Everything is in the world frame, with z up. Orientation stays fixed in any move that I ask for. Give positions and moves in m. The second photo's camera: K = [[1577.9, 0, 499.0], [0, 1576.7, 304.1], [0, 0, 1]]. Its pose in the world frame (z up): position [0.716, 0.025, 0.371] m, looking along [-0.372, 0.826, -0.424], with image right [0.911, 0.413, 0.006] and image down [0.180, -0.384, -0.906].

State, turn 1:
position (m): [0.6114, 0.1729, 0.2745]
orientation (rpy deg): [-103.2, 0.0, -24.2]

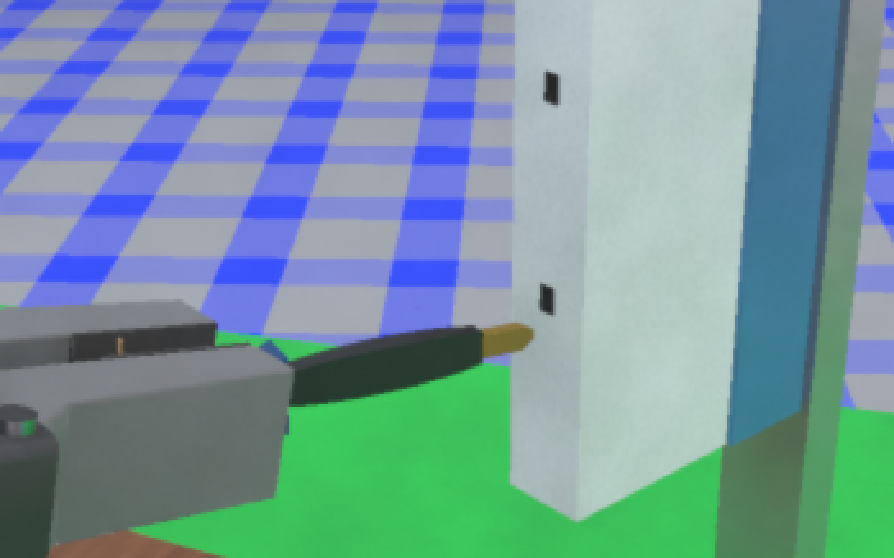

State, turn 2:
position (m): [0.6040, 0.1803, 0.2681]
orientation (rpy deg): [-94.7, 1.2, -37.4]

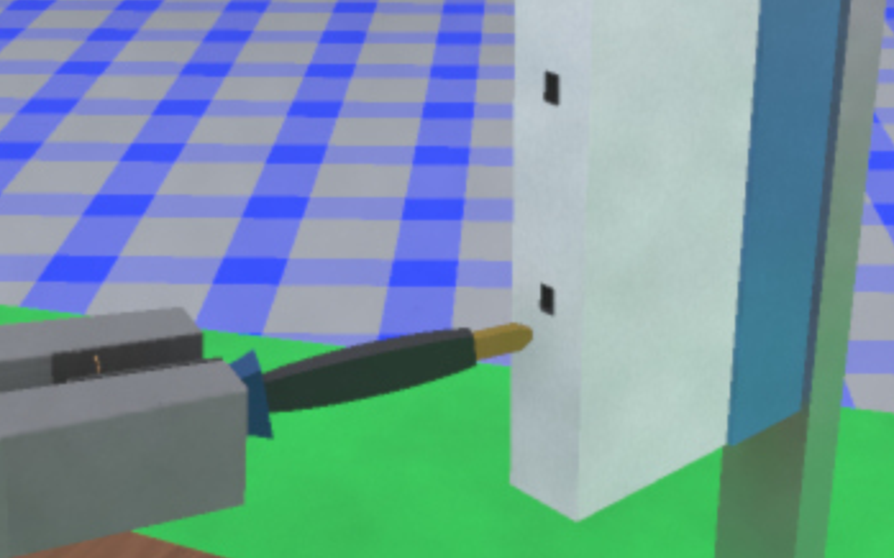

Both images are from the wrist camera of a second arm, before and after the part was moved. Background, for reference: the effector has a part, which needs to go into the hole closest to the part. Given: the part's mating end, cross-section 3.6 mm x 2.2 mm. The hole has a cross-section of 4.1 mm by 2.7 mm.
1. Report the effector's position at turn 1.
[0.6114, 0.1729, 0.2745]
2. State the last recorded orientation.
[-94.7, 1.2, -37.4]
